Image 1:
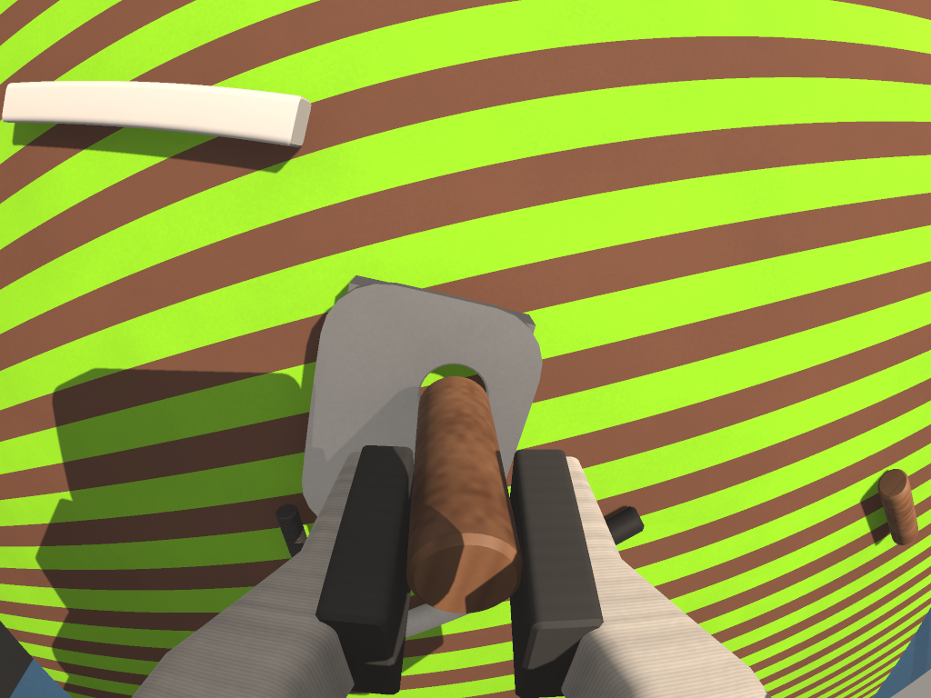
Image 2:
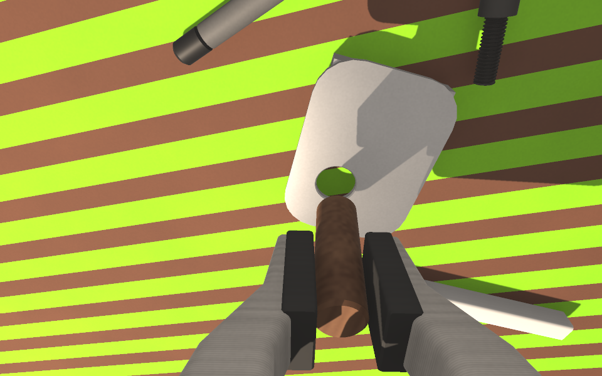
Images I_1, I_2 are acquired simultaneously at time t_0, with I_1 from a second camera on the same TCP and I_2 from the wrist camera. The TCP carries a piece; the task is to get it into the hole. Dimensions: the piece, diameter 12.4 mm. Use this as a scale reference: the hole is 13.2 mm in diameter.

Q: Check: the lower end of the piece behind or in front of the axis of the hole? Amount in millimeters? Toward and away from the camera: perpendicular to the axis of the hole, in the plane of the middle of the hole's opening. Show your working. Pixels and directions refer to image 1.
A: Image 1: leading end at (454, 407), hole at (453, 396)
Image 2: leading end at (336, 210), hole at (335, 184)
Let g be the gap along the axis, d the offset away from image 1's camera, and s the offset to the right in image 1
s ≈ 0.0 mm
In image 1 it looks 1.9 mm out along the axis: 0.43 g + 0.9 d = 1.9
In image 2 it looks 8.2 mm out along the axis: 0.53 g - 0.85 d - 0.03 s = 8.2
Solving: g = 10.7 mm, d = -3.0 mm
Answer: 3.0 mm in front

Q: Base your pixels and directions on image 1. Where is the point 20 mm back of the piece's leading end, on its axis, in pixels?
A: (458, 471)

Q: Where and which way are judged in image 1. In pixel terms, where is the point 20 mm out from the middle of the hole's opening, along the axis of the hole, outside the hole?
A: (456, 449)

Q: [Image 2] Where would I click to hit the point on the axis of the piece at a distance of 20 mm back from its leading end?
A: (337, 254)

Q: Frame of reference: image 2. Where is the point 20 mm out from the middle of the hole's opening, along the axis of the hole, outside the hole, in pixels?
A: (337, 221)

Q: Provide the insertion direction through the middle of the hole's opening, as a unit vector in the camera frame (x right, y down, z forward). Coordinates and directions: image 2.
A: [0.06, -0.53, 0.84]

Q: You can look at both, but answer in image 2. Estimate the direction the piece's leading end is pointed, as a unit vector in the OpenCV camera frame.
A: [0.06, -0.53, 0.84]

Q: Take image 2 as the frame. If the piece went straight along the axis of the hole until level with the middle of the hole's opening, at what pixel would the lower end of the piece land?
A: (335, 192)

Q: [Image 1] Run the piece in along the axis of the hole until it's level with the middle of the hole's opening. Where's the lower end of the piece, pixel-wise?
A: (452, 382)

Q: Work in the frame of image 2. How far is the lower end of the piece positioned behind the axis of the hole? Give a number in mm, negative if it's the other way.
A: 3.0
